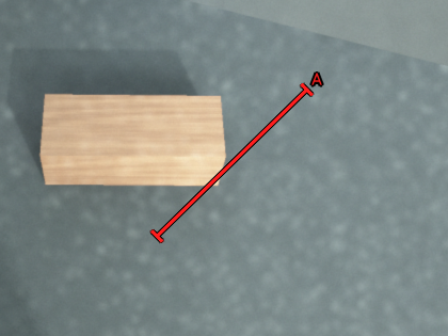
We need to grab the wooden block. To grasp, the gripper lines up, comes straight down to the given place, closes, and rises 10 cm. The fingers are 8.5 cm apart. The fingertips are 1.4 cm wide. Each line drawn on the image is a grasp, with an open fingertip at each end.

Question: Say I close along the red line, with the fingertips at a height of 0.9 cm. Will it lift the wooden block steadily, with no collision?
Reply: No
